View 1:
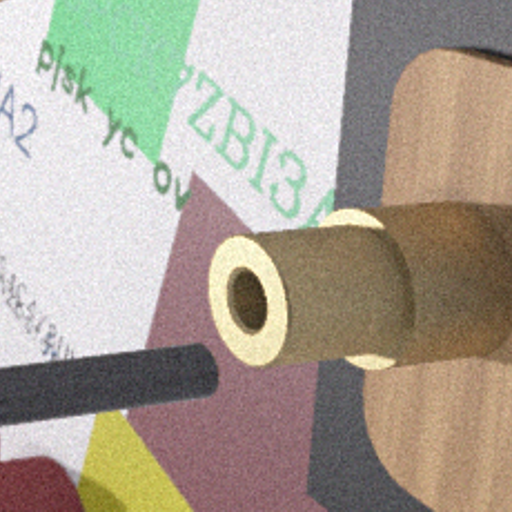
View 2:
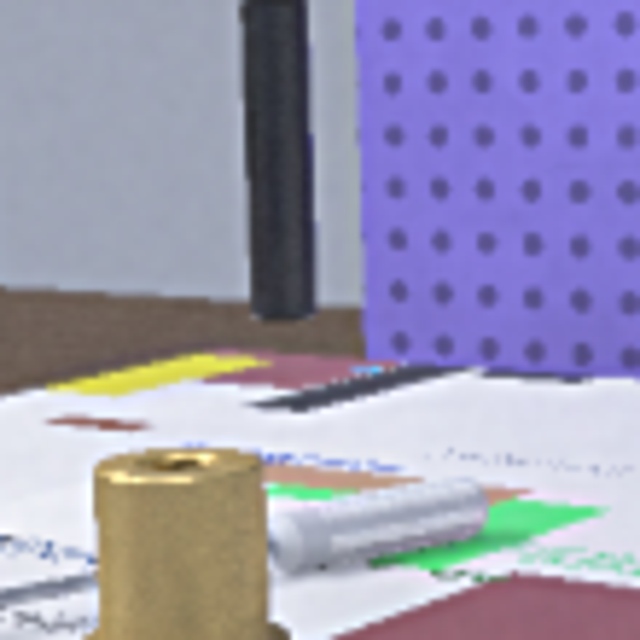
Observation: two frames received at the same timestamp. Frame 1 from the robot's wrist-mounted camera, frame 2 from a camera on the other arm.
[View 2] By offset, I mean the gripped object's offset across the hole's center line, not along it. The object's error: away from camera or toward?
Toward the camera.
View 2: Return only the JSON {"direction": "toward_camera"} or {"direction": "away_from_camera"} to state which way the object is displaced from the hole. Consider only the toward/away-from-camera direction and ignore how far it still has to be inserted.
{"direction": "toward_camera"}
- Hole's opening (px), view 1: (246, 300)
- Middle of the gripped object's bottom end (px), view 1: (206, 369)
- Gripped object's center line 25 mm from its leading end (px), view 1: (24, 393)
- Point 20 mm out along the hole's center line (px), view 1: (116, 314)
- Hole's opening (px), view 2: (178, 461)
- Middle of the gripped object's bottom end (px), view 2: (284, 318)
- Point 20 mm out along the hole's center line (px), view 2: (170, 264)
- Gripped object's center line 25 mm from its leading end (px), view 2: (275, 60)
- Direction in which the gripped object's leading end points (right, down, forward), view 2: [0.05, 0.99, 0.15]
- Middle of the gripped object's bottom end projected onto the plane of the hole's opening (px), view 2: (290, 471)
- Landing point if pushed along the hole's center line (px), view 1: (308, 357)
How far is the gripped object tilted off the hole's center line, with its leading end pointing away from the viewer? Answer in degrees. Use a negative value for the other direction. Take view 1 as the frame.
0
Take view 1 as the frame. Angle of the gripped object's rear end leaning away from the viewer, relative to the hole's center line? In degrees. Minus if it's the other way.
0
